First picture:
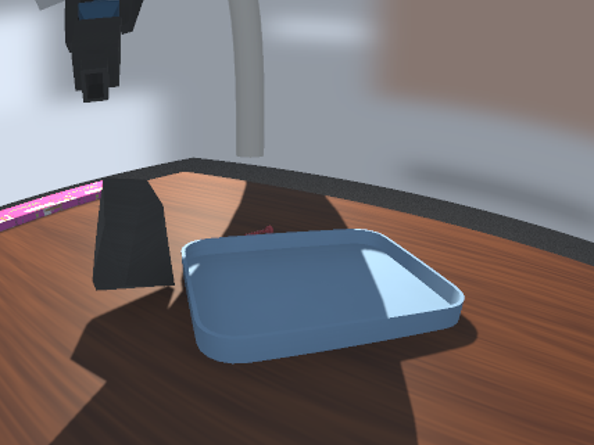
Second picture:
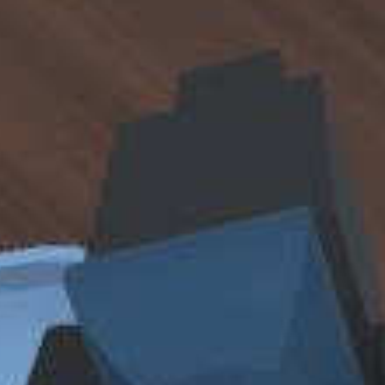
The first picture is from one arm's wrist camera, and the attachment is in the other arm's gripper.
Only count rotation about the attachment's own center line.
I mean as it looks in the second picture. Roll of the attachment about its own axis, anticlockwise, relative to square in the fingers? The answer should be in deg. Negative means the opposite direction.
16
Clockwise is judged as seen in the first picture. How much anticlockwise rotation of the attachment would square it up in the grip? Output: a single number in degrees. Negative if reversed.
16
